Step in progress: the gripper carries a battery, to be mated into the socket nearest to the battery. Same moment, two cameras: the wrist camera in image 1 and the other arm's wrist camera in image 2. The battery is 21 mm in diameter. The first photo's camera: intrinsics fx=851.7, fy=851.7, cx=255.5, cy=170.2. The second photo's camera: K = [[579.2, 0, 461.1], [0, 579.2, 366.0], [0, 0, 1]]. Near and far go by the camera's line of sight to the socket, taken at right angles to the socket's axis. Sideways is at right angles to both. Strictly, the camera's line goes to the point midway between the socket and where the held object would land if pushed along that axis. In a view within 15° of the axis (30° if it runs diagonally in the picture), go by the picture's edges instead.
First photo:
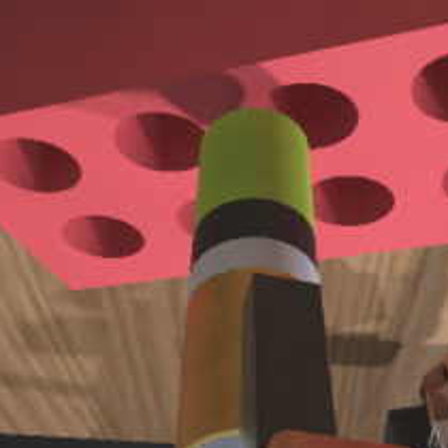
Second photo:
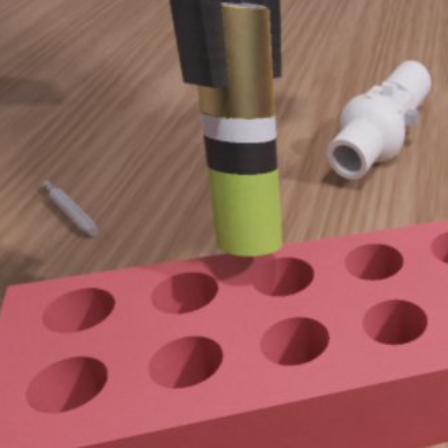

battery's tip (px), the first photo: [254, 151]
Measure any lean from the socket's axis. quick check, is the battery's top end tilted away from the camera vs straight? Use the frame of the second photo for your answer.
yes
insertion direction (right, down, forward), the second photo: [-0.04, 0.66, 0.75]
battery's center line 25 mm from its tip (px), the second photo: [243, 169]
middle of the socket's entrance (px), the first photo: [306, 117]
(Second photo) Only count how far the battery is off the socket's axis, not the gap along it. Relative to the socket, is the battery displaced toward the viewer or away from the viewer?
Away from the viewer
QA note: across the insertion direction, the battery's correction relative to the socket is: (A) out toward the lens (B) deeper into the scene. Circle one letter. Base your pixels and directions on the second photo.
A
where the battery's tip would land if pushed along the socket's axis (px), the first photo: [257, 107]
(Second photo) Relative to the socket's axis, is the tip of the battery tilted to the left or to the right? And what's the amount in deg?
10° left
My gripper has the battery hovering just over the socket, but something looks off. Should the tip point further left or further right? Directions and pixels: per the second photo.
Further right.
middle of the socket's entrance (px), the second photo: [283, 276]
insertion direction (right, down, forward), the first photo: [0.06, -0.82, 0.58]
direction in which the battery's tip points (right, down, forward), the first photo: [0.00, -0.62, 0.78]
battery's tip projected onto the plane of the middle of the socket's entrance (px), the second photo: [257, 270]
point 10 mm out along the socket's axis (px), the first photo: [304, 157]
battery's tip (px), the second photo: [249, 244]
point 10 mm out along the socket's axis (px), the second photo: [277, 253]
